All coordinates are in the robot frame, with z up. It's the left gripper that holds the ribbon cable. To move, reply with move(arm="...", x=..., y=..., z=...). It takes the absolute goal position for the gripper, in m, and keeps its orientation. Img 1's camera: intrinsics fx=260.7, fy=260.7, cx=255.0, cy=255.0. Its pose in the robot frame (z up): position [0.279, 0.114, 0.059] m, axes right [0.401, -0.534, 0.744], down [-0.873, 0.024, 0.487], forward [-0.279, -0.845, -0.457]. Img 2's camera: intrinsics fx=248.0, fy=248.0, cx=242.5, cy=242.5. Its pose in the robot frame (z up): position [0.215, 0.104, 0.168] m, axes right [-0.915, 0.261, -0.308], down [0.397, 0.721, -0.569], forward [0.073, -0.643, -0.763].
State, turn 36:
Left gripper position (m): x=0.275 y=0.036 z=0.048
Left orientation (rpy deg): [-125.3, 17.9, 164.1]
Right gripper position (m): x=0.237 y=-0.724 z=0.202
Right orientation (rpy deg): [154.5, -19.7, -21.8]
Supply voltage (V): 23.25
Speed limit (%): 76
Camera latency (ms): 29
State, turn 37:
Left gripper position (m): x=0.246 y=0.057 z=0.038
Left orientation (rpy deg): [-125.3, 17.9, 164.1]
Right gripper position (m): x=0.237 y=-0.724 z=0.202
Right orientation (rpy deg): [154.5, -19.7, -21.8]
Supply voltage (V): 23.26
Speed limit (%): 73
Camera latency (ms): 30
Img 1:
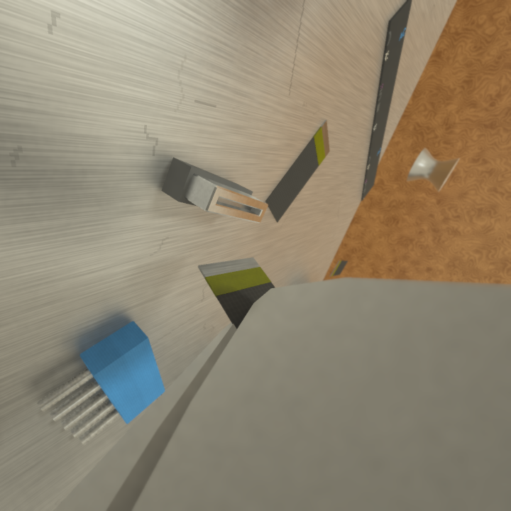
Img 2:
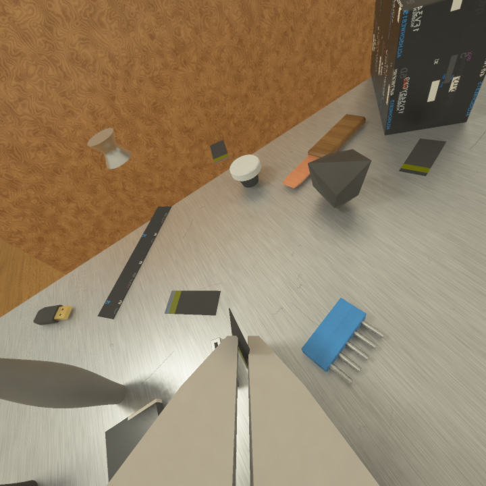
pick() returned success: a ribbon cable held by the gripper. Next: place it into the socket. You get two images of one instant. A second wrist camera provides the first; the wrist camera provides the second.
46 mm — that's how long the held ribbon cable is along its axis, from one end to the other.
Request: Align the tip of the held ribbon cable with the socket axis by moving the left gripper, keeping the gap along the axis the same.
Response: move(arm="left", x=0.261, y=0.055, z=0.038)
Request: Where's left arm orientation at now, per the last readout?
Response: [-125.3, 17.9, 164.1]
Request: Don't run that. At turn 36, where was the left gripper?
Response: x=0.275 y=0.036 z=0.048
